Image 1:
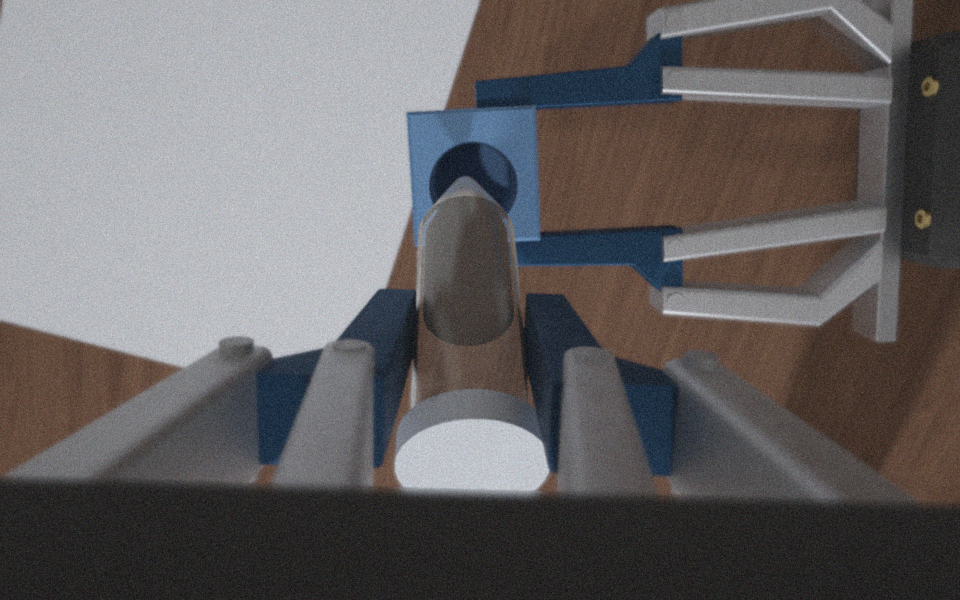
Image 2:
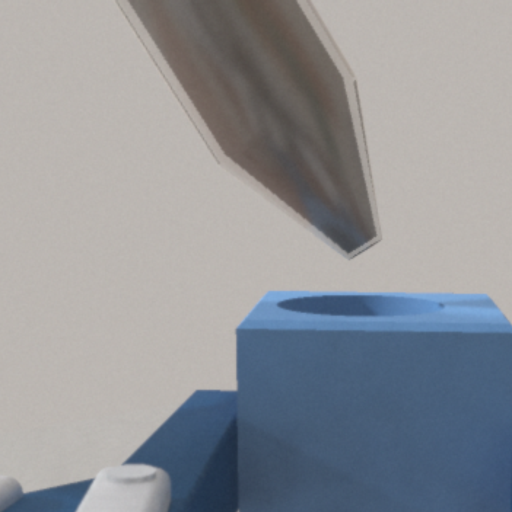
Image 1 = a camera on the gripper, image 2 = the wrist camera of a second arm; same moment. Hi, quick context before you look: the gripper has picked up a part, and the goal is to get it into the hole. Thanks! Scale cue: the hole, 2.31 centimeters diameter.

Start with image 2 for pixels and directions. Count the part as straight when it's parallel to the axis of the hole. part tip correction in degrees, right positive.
-33
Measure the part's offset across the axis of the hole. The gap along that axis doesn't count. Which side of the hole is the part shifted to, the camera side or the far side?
The far side, 2.1 mm.
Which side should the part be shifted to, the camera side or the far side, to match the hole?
The camera side, 2.1 mm.
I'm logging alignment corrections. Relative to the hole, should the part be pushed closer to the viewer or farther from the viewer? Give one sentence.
It should be pushed closer to the viewer.
